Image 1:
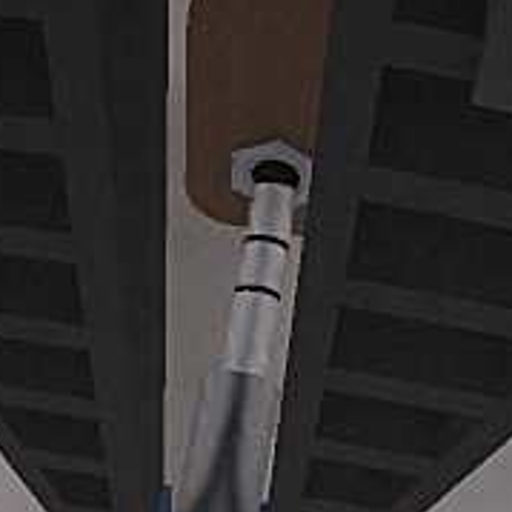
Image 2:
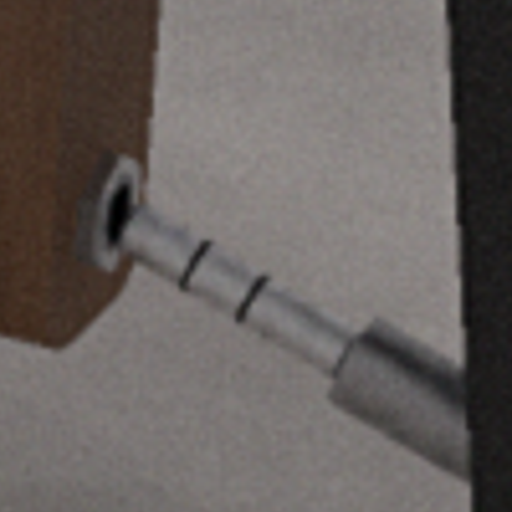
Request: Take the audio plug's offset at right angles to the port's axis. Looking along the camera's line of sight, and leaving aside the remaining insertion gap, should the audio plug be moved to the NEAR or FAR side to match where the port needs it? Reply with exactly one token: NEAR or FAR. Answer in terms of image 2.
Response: NEAR
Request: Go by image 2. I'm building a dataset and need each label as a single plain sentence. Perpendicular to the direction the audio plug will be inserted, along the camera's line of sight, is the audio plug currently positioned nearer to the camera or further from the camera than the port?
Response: It is positioned further from the camera.
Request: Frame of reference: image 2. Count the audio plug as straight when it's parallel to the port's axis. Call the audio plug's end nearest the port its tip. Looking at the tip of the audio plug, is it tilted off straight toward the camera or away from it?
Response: Toward
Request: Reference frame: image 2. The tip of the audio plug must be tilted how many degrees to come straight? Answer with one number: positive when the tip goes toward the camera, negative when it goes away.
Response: -9°
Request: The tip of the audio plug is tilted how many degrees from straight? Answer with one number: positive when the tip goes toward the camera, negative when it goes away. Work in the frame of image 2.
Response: +9°
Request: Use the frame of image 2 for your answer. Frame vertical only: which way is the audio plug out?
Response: Toward the bottom
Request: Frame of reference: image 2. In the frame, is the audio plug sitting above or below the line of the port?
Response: Below
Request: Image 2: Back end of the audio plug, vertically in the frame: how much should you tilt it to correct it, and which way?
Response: 17°, up
